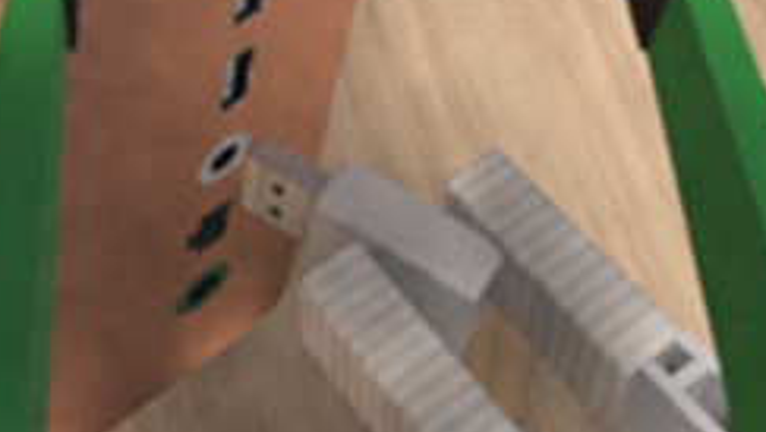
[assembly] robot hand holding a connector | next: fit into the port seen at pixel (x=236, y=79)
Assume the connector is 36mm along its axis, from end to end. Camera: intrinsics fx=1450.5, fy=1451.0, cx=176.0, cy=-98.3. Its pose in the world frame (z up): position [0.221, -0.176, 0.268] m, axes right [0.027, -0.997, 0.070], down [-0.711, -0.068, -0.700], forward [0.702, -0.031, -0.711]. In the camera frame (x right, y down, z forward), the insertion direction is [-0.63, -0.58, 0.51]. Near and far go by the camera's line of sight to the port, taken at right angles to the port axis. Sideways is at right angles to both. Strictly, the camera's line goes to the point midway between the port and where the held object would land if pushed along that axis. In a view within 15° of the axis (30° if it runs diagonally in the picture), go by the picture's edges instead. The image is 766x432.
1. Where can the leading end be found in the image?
(251, 170)

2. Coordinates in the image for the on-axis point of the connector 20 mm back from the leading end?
(375, 242)

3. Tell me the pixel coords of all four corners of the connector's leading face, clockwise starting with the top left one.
(263, 133), (256, 184), (239, 205), (245, 154)

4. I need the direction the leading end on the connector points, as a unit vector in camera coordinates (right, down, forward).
[-0.82, -0.42, 0.40]

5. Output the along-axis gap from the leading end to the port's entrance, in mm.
13

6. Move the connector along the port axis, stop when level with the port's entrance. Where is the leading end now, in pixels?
(193, 110)

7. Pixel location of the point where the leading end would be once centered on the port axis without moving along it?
(294, 137)

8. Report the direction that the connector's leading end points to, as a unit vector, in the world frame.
[0.55, 0.83, -0.05]

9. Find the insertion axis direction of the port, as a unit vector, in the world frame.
[0.76, 0.65, 0.00]

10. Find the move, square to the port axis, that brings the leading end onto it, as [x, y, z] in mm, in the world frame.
[5.3, -6.2, 1.1]

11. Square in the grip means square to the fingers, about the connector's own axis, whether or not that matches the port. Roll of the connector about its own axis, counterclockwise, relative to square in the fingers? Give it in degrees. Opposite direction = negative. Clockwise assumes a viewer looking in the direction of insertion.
-8.9

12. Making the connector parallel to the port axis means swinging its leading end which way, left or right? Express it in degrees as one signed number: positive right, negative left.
15.1

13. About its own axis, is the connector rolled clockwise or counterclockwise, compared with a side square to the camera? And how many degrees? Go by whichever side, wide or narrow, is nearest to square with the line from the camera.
33.3° clockwise
